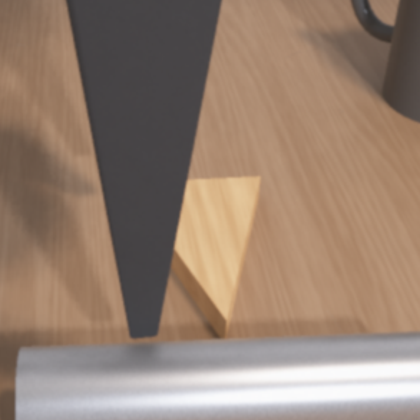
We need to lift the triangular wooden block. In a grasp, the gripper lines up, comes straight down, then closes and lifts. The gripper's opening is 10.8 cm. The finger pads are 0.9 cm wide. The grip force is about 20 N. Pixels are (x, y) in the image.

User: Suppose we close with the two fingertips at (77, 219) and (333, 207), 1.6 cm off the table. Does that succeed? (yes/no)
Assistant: no
